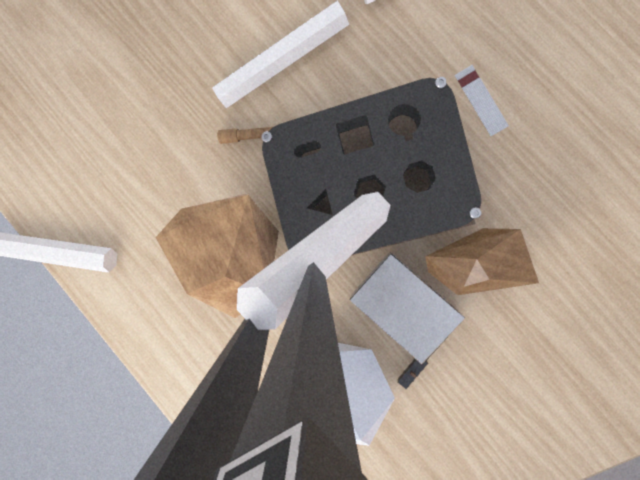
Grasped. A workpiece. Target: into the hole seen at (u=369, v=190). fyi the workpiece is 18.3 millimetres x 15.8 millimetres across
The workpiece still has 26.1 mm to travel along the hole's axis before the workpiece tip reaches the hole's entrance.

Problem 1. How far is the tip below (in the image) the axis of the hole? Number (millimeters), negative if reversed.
11.7
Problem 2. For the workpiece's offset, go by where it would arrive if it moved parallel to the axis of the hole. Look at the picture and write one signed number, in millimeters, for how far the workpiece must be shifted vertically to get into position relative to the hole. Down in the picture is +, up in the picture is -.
-11.7 mm
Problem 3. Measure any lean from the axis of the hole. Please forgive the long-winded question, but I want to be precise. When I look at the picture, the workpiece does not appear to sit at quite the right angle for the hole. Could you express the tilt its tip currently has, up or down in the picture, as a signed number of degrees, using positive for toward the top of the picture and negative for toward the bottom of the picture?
+22°
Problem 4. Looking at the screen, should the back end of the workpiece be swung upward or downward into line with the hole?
upward
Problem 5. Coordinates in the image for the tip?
(374, 208)
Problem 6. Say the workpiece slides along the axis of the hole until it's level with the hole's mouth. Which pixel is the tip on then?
(374, 210)
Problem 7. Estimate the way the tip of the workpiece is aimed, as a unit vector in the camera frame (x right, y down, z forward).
[0.50, -0.40, 0.77]
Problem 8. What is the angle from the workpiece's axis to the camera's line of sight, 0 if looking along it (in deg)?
30
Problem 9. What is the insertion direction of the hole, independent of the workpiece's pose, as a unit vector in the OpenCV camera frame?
[0.16, -0.03, 0.99]
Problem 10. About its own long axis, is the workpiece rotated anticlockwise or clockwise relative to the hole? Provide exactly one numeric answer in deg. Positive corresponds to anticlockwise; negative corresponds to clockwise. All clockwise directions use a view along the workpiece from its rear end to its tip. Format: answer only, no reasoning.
-2
